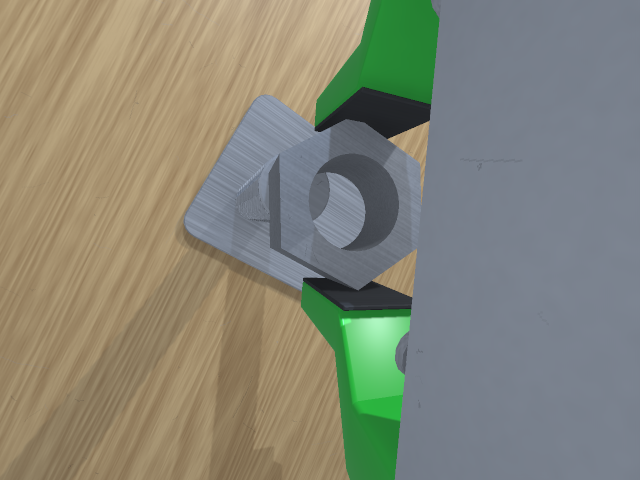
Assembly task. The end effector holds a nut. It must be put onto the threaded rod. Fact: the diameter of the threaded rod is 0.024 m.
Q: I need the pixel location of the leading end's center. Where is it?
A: [329, 211]
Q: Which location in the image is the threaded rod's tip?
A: [296, 188]
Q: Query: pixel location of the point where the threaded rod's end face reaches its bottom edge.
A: [301, 223]
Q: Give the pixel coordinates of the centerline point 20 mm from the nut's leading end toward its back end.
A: [355, 202]
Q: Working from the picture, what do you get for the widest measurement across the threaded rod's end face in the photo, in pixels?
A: 71 px
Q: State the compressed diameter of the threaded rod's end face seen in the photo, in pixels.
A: 67 px
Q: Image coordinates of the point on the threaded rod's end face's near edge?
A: [261, 193]
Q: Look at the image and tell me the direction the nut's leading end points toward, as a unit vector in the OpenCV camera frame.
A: [-0.29, 0.02, 0.96]
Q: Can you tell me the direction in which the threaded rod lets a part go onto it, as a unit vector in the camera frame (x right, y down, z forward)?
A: [-0.34, -0.08, 0.94]
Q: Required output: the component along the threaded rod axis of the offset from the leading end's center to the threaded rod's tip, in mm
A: 2 mm
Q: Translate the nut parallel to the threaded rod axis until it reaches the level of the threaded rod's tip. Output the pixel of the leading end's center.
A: [327, 211]
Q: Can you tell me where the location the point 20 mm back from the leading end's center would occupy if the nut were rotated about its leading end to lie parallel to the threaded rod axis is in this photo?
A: [358, 210]
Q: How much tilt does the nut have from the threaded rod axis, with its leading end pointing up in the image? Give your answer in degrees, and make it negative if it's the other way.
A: -6
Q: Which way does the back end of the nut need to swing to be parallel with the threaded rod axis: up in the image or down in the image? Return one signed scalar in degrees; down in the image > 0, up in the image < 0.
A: +6
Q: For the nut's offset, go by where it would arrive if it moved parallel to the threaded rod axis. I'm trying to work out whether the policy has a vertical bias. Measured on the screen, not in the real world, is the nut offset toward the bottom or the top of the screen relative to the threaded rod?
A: Bottom
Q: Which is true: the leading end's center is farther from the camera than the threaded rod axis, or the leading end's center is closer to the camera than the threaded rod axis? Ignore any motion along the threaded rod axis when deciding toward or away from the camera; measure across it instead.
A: Farther
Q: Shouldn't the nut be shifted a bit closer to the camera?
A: Yes
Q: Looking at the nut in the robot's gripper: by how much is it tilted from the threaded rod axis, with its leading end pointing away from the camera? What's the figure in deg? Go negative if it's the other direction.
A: +2
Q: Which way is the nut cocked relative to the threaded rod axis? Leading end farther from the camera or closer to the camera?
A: Farther
